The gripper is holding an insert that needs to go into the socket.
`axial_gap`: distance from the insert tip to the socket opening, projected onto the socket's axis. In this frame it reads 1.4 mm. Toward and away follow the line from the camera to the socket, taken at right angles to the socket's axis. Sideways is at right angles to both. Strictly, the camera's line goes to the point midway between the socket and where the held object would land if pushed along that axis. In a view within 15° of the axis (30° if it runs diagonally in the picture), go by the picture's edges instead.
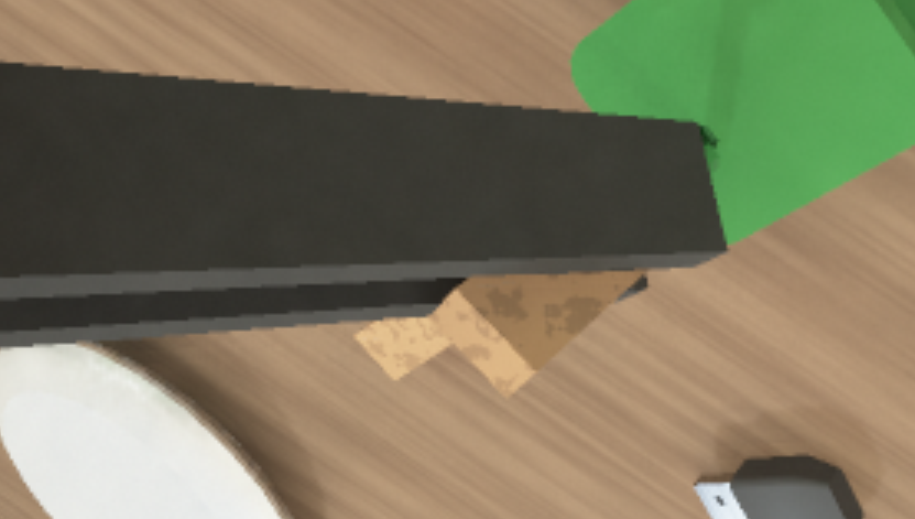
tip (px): (707, 156)
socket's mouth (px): (703, 139)
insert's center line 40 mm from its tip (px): (499, 330)
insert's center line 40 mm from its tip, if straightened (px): (512, 337)
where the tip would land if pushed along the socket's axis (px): (712, 151)
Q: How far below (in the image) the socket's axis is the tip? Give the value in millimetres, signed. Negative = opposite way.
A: 1.9
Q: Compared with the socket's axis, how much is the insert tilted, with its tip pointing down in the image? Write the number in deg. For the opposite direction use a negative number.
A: 2
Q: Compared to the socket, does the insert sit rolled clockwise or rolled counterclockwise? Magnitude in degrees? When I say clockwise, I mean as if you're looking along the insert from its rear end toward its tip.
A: Unclear from this view: probably between 3° counterclockwise and 36° counterclockwise. A closer look or another angle would help.
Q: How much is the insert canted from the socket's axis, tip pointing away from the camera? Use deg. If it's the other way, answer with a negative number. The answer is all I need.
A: -1
